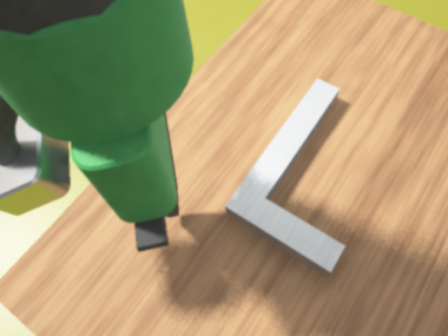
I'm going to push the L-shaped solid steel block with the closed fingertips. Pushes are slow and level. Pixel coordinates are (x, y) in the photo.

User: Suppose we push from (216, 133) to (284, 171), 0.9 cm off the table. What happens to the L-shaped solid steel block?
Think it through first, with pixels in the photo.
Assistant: In the photo, it goes mostly right.
The center of mass is at (288, 174).
The push's line passes through the center of mass.
Pushing right, through the center of mass, slides it with almost no turn.
Answer: It slides along with almost no turn.
